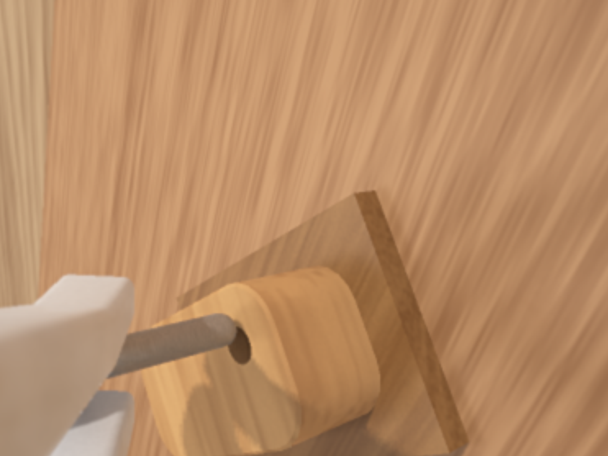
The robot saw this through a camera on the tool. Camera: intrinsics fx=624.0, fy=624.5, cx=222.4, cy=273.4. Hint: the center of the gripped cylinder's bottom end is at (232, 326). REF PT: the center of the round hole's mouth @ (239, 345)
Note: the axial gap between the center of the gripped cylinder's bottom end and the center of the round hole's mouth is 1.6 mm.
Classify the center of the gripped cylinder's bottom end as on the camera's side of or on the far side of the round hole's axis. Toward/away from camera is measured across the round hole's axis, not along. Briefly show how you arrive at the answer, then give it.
Tip at (232, 326), round hole at (239, 345)
Gap along the axis ≈ 1.6 mm
Pushed straight in, it lands at (239, 325)
Its miss has a component of 5.5 px towards the camera
Scale that way ≈ 3.09 px/mm
Offset = 5.5 / 3.09 = 1.8 mm
So: Camera's side

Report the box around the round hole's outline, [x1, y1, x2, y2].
[227, 326, 251, 364]

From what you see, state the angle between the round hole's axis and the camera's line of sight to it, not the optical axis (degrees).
54°

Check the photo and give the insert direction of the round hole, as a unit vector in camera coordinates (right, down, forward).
[0.80, -0.16, 0.58]

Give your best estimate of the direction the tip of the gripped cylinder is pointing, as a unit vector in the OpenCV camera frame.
[0.80, -0.15, 0.59]
